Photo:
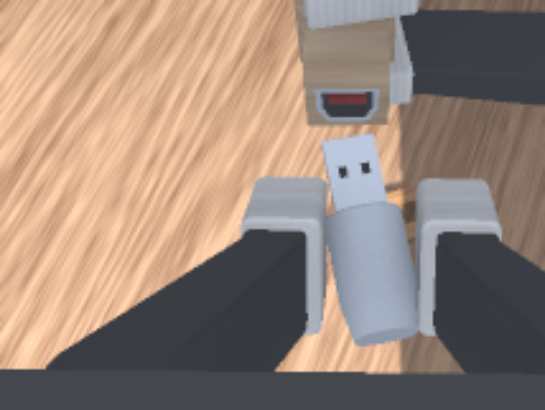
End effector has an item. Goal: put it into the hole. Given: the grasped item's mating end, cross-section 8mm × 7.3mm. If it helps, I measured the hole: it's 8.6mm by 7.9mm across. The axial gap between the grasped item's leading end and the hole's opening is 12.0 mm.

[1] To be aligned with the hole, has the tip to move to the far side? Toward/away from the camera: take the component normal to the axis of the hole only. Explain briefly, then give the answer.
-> Tip at (347, 145), hole at (347, 104)
Gap along the axis ≈ 12.0 mm
Pushed straight in, it lands at (346, 80)
Its miss has a component of 24.0 px to the near side
Scale that way ≈ 3.3 px/mm
Offset = 24.0 / 3.3 = 7.3 mm
Answer: yes
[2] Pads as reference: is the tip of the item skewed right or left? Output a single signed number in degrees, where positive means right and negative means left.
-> -12
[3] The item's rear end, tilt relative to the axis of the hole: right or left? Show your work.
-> Tip at (347, 145)
30 mm back along its center line: (385, 327)
If it were straight, that would be at (349, 323)
The difference has a component of 36.2 px right
At about 6.76 px/mm, that's 36.2 / 6.76 = 5.4 mm
Its rear end leans asin(5.4 / 30) = 10° that way, so its tip points left
Answer: right
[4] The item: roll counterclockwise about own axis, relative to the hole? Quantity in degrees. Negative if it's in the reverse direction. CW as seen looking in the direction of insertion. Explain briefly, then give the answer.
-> Across its tip, its midline runs from (322, 149) to (372, 141)
Matched to the hole, that would run from (322, 149) to (372, 140)
So it's rolled about 0°
Answer: 0
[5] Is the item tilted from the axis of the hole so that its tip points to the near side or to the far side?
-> near side
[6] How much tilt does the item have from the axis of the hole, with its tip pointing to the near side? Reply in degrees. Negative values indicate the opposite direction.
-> 8
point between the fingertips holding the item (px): (371, 231)
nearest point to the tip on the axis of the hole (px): (348, 167)
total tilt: 13°
